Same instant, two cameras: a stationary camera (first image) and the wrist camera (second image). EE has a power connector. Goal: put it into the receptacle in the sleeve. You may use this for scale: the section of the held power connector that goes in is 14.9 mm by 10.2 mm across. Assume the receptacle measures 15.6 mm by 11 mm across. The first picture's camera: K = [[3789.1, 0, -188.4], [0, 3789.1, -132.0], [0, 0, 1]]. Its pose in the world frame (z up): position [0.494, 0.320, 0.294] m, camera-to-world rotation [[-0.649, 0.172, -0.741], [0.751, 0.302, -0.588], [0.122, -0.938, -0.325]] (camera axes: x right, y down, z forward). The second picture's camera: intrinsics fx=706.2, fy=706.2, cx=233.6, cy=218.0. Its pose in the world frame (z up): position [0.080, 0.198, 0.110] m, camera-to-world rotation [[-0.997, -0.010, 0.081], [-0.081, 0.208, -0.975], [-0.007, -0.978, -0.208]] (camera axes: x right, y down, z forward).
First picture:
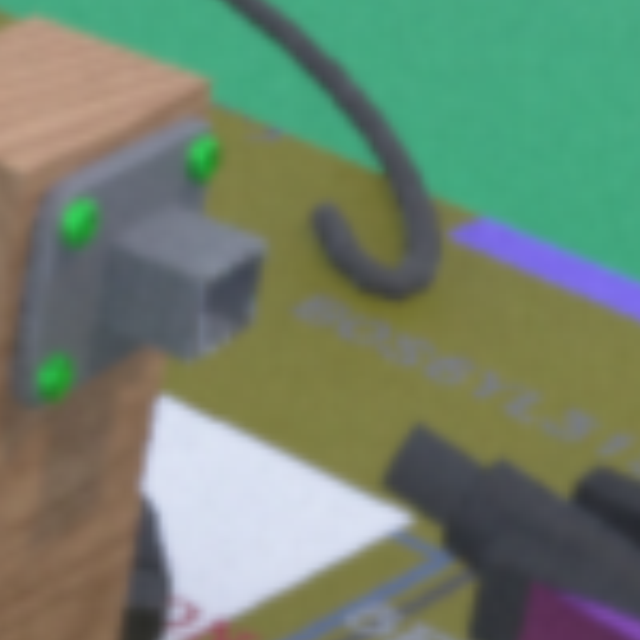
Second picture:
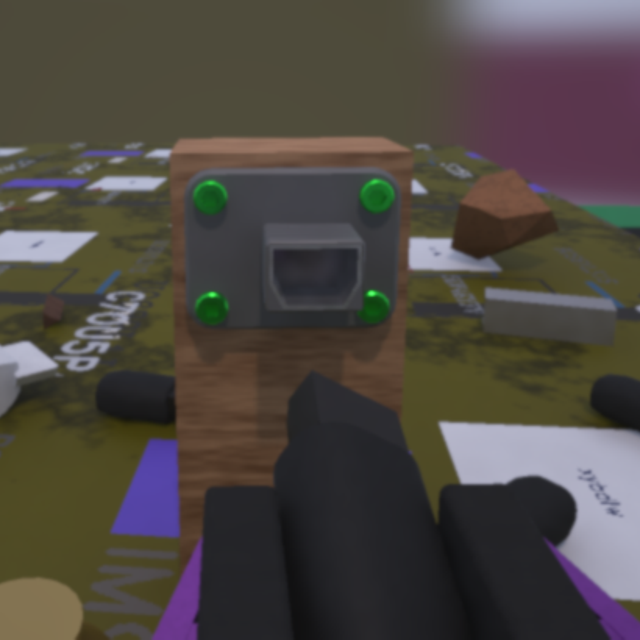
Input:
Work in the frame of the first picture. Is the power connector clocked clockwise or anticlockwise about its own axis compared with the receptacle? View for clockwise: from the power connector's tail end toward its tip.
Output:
Clockwise

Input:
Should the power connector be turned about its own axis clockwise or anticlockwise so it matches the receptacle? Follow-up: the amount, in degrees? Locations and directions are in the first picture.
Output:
Anticlockwise, 31°

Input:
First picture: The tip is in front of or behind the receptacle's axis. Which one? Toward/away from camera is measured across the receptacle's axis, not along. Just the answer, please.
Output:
Behind

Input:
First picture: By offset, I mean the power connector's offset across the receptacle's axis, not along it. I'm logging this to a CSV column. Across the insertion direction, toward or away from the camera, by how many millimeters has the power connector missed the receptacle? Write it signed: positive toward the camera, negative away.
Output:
-5

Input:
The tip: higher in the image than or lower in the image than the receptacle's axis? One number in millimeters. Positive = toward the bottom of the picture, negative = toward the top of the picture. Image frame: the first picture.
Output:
11

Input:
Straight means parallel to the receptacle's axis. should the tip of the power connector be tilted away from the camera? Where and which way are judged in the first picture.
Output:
yes

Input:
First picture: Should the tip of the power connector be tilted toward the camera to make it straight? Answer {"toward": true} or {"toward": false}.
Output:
{"toward": false}

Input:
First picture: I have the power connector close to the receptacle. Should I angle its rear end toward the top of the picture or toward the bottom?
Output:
Top

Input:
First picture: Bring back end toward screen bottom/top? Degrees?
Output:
Toward screen top, 12°
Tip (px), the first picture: x=407, y=458
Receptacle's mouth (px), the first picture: x=229, y=302
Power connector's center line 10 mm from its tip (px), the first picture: x=468, y=500
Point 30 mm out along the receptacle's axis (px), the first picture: x=420, y=378
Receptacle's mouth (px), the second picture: x=315, y=277
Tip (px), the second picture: x=334, y=414
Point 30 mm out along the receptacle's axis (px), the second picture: x=339, y=337
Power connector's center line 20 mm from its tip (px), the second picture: x=355, y=525
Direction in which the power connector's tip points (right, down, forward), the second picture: [0.00, -0.43, 0.90]
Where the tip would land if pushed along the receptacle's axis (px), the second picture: x=311, y=336
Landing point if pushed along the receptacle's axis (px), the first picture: x=214, y=378

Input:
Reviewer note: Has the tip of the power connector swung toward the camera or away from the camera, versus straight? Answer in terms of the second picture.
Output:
The tip has swung 12° toward the camera.

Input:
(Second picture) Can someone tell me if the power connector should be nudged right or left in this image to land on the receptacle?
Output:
It should be nudged right.

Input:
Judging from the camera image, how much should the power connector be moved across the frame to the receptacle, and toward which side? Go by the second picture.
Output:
4 mm toward the right
